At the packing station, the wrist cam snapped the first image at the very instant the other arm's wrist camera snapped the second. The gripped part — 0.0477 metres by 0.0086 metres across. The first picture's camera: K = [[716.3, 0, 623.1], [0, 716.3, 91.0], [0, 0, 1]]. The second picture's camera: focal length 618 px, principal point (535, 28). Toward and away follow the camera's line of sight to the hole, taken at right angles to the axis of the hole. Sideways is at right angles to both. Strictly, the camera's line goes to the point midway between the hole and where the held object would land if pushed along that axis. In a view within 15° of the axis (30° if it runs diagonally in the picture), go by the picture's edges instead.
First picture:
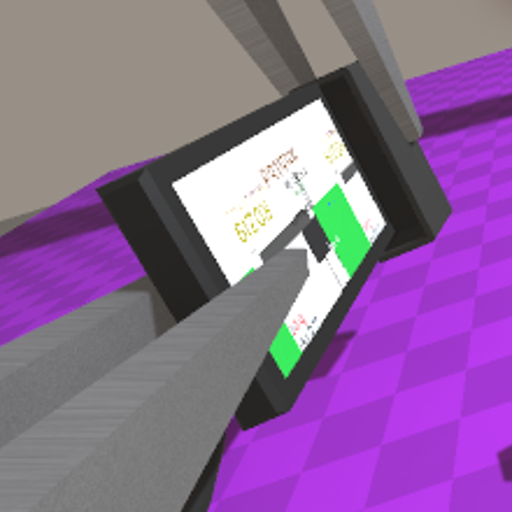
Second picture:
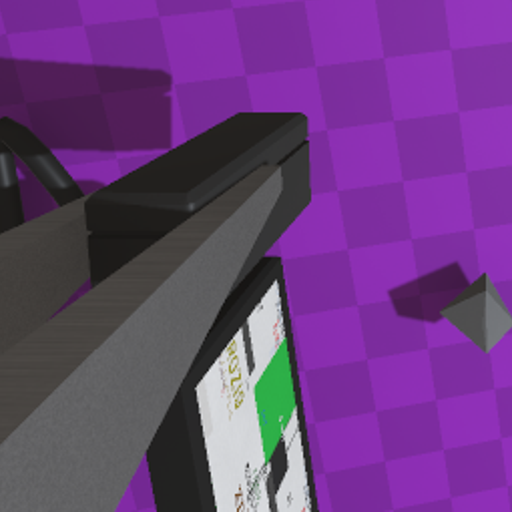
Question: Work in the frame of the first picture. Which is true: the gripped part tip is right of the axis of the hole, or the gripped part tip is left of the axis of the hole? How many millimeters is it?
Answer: left, 1 mm
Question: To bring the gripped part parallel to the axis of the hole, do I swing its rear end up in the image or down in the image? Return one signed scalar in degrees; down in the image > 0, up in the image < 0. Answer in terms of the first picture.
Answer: 2
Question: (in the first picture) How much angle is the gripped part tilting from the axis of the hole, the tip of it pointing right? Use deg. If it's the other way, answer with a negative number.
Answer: -5
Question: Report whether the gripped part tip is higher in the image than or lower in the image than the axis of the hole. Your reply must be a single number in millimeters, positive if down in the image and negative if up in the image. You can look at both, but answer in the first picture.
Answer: -5
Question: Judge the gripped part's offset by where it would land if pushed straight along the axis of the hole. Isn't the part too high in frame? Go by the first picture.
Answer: Yes
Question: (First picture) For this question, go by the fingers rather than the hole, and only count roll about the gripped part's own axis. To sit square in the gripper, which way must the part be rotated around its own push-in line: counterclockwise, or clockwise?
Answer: It must be rotated clockwise, by 23 degrees.
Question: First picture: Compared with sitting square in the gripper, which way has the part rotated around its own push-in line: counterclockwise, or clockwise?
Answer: It has rotated counterclockwise, by 23 degrees.
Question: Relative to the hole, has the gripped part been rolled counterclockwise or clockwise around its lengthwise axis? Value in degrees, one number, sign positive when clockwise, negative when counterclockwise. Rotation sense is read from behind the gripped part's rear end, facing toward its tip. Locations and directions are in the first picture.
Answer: 0
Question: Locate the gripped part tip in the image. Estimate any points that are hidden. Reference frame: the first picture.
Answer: (343, 163)
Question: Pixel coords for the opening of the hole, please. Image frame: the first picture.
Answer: (363, 167)
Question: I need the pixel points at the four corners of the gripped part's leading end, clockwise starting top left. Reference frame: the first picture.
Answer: (295, 96), (316, 87), (390, 228), (370, 236)
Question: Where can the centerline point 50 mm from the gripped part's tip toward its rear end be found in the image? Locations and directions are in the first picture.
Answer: (277, 227)
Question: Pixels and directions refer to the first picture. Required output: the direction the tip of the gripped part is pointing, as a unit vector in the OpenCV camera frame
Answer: [-0.10, -0.17, 0.98]
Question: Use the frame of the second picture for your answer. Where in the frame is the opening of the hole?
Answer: (224, 250)
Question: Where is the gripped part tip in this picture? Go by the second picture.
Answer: (219, 306)
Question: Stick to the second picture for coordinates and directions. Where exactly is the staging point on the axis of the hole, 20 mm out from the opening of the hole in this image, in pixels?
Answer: (229, 332)
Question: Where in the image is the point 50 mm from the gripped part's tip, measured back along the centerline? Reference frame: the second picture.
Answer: (251, 505)
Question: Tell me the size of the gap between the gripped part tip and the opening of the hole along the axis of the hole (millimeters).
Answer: 11 mm
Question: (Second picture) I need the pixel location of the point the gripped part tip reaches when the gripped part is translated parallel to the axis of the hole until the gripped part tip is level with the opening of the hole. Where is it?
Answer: (216, 261)
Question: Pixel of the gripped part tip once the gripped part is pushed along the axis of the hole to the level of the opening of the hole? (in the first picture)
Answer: (357, 152)
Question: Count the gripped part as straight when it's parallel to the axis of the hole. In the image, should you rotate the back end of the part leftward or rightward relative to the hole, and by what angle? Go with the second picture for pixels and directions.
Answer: Leftward, 5°
